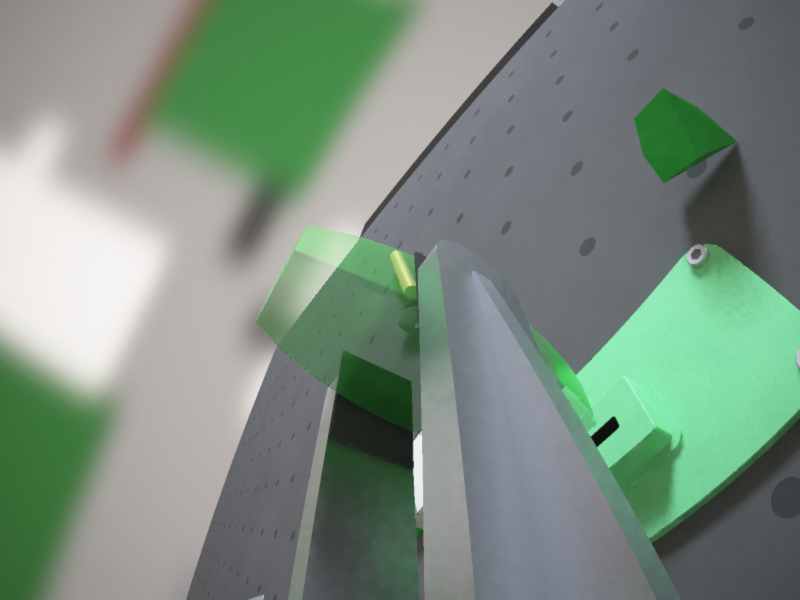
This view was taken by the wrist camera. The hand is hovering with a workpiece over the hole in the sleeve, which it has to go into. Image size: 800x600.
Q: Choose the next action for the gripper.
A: Turn the workpiece 4 degrees anticlockwise, as seen from its tail end. Shift the workpiece 1 mm toward the top of the picture and 2 mm away from the viewer. Then guide it straight in.
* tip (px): (581, 430)
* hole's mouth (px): (602, 434)
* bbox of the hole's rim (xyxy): [585, 415, 619, 452]
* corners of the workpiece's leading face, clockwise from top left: (566, 436), (593, 414), (597, 424), (569, 445)
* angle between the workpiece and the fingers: 92 degrees
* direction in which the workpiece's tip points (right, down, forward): [0.84, 0.47, 0.28]
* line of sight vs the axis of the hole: 42 degrees
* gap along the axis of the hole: 9 mm
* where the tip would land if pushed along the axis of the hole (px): (605, 441)
